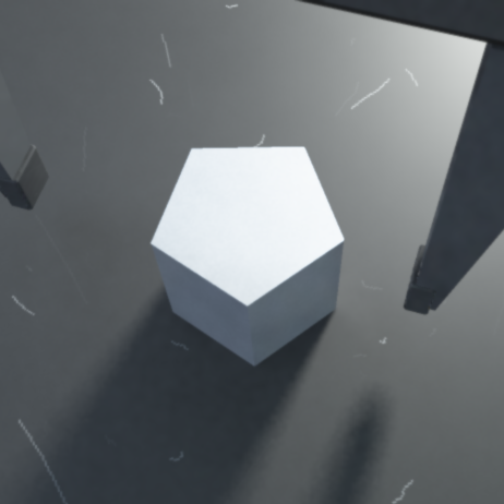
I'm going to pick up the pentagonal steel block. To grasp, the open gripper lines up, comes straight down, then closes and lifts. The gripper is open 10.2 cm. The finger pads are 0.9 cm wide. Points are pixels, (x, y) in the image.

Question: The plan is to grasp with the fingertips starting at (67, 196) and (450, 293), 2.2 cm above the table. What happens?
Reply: It's held firmly, and lifts cleanly.
